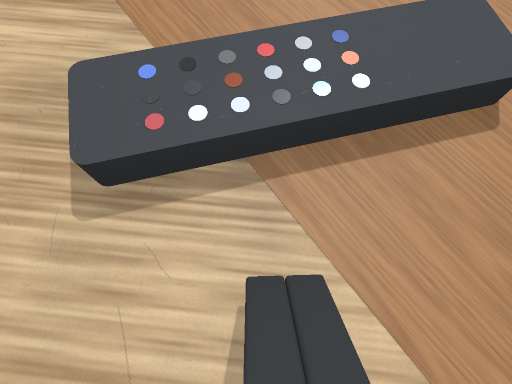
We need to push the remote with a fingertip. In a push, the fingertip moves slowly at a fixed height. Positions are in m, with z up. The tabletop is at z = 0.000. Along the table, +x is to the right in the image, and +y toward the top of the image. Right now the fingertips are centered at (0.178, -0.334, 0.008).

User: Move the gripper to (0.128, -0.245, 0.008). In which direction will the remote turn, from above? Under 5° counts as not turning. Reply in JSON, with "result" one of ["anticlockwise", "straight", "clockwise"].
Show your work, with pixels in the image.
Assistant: The push goes from (284, 288) to (161, 75).
In the image, it goes mostly up.
The center of mass is at (299, 84).
The push's line passes left of the center of mass.
Pushing up, left of the center of mass, turns it clockwise.
Answer: {"result": "clockwise"}

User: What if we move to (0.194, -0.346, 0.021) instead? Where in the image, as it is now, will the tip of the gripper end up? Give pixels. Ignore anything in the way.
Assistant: (346, 327)
